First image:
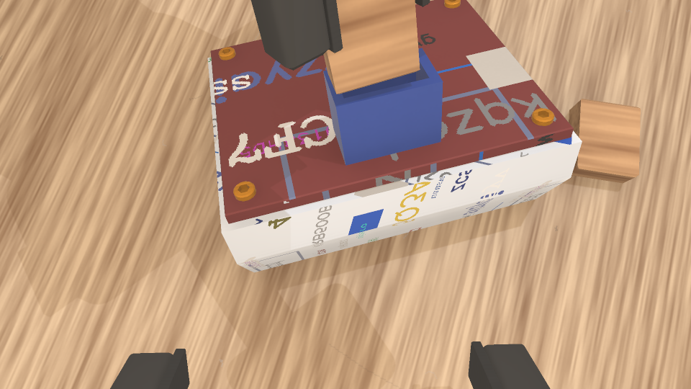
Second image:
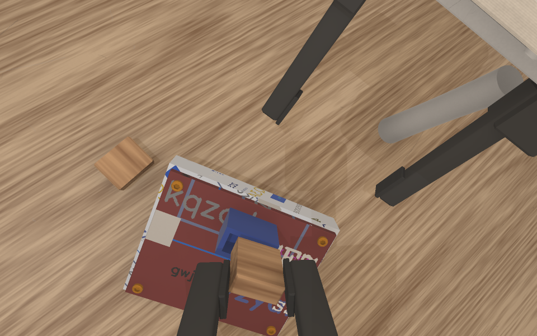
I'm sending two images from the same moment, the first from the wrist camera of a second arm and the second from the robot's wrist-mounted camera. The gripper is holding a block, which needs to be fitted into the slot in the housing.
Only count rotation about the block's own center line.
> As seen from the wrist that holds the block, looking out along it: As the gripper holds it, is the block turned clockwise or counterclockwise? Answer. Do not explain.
Clockwise

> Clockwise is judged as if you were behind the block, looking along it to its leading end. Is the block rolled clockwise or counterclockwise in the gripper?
Clockwise

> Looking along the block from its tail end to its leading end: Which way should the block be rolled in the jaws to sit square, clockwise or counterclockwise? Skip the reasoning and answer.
Counterclockwise

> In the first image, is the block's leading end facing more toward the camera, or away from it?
Away

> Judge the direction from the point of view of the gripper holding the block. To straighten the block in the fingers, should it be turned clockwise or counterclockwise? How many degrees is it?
23 degrees counterclockwise
